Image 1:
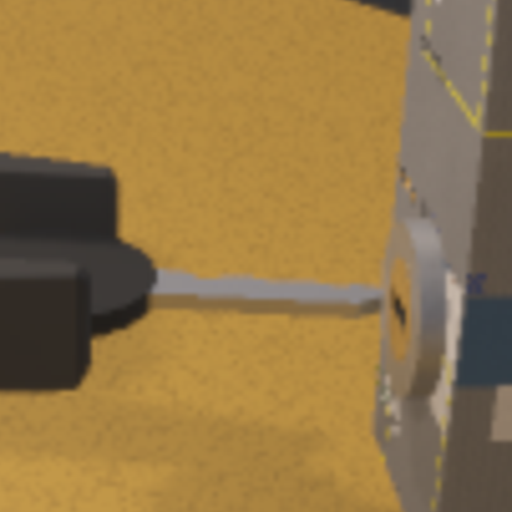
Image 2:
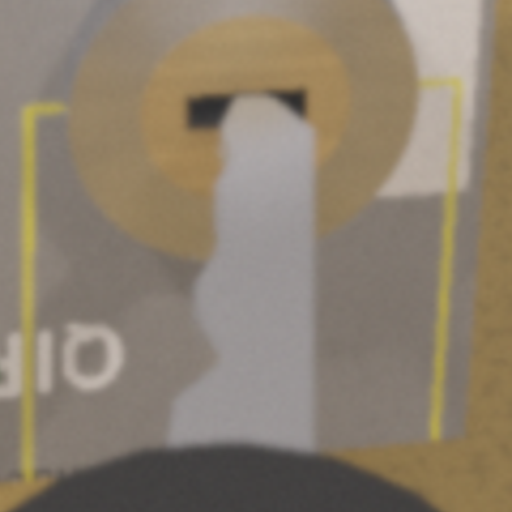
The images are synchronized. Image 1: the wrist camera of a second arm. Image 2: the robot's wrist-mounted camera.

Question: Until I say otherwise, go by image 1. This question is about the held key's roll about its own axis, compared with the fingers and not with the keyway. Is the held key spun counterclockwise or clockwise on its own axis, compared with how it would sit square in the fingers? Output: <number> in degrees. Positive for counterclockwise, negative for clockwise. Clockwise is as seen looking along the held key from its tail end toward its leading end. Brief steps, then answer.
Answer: Across its leading end, its midline runs from [382, 307] to [383, 292]
Square in the fingers, that would run from [382, 307] to [383, 292]
So it's rolled about 0°
So: 0
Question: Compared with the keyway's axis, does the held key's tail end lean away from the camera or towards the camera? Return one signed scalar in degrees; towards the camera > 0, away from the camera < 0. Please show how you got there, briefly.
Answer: If it were straight, the held key would be seen about 78° from end-on
It's seen about 88° from end-on
Its tail end leans 88 - 78 = 10° away from the camera, so its leading end points towards the camera
So: -10
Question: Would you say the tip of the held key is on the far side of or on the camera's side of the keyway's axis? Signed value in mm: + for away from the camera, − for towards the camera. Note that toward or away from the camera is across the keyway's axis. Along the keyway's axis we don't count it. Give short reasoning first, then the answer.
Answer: Image 1: leading end at [382, 299], keyway at [399, 309]
Image 2: leading end at [253, 111], keyway at [246, 109]
Let g be the gap along the axis, d the offset away from image 1's camera, and s the offset downward in image 1
s ≈ -1.2 mm
In image 1 it looks 2.1 mm out along the axis: 0.98 g + 0.22 d = 2.1
In image 2 it looks 0.4 mm across the axis (right is positive): -0.98 d + 0.2 s = 0.4
Solving: g = 2.3 mm, d = -0.7 mm
So: -0.7
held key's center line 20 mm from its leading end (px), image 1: [219, 291]
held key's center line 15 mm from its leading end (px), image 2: [246, 282]
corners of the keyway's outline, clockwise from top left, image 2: [186, 95], [307, 87], [305, 122], [185, 131]
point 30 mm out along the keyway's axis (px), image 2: [338, 475]
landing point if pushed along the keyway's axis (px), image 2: [248, 89]
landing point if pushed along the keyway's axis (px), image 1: [400, 299]
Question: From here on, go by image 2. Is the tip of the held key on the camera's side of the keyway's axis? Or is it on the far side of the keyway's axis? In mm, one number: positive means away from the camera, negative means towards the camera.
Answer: -1.3
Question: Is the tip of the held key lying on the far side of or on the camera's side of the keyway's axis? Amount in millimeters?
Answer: 1.3 mm to the camera's side
